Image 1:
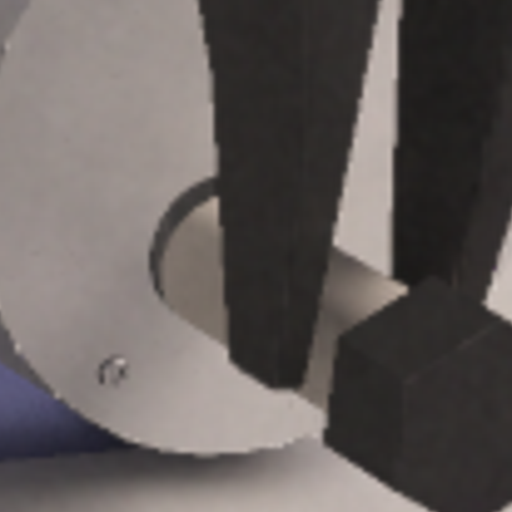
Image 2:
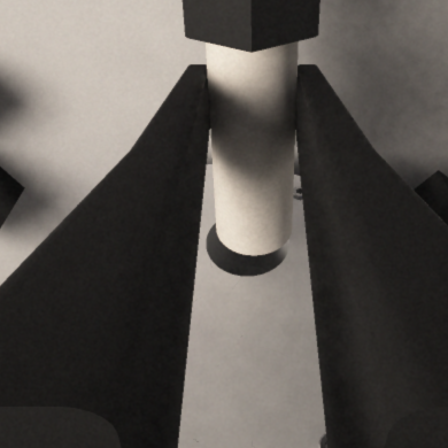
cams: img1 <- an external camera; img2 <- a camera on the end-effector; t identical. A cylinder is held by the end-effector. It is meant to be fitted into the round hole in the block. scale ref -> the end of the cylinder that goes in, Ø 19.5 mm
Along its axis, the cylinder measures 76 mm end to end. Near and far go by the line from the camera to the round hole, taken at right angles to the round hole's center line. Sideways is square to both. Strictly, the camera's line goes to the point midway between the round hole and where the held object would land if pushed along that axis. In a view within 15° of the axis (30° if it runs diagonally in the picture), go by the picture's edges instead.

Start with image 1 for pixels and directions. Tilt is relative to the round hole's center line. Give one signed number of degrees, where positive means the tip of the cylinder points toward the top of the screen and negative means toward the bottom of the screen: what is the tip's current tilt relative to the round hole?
2
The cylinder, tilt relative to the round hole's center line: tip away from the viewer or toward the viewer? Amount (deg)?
toward, 1 degree
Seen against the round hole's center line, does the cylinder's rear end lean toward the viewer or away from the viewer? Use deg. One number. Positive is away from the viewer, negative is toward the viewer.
1
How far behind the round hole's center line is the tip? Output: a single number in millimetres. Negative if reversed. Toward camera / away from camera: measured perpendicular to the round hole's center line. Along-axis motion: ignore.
-1.3
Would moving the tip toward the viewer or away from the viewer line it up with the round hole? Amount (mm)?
away, 1.3 mm
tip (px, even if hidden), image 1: (216, 257)
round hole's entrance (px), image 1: (218, 248)
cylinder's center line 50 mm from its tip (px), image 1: (388, 365)
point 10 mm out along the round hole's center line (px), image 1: (250, 265)
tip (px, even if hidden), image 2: (254, 231)
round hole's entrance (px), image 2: (247, 240)
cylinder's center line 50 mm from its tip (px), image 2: (252, 54)
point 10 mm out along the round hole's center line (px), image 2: (247, 212)
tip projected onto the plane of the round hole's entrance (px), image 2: (254, 239)
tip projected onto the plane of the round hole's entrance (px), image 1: (206, 252)
